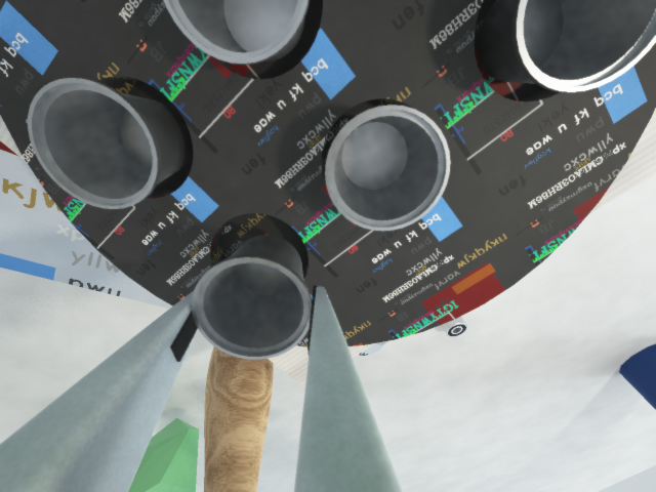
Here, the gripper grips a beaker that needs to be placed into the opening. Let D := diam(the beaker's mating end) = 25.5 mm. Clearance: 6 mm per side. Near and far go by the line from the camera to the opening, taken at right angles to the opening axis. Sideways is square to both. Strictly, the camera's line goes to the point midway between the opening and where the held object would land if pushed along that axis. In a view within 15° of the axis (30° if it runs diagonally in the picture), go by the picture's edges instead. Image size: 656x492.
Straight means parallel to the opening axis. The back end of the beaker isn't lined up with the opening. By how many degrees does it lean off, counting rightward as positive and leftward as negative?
+1.7°
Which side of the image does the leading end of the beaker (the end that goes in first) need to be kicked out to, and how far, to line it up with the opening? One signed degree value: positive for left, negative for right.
-1.7°
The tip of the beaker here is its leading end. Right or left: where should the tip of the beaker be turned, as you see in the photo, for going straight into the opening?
right
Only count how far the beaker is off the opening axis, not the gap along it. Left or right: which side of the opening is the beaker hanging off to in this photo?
right
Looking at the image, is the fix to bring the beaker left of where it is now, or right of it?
The fix is to bring it left.
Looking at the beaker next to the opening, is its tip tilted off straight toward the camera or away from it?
Its tip is tilted off away from the camera.
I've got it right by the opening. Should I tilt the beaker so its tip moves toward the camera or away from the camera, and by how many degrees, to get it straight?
Tip toward the camera, 5.1°
